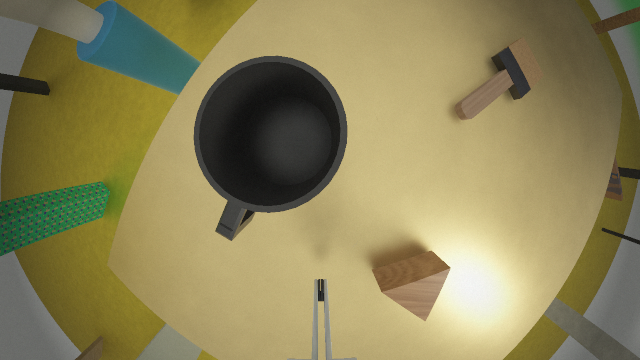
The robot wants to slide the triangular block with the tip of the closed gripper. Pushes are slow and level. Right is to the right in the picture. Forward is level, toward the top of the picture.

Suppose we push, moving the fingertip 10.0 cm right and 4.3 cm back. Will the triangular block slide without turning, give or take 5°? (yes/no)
no
